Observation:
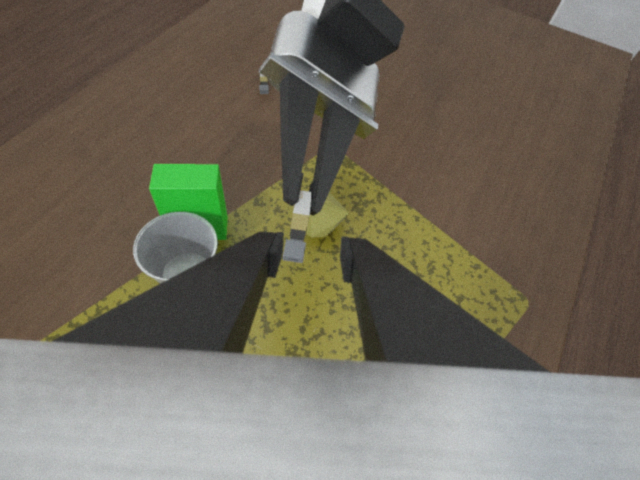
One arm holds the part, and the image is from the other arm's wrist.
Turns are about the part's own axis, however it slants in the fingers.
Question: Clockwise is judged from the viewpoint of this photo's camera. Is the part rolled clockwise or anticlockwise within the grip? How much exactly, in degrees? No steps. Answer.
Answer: 32° anticlockwise
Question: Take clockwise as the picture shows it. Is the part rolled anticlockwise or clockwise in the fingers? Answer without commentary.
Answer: Anticlockwise
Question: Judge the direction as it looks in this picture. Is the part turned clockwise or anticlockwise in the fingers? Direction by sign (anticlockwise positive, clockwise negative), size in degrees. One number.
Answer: 32
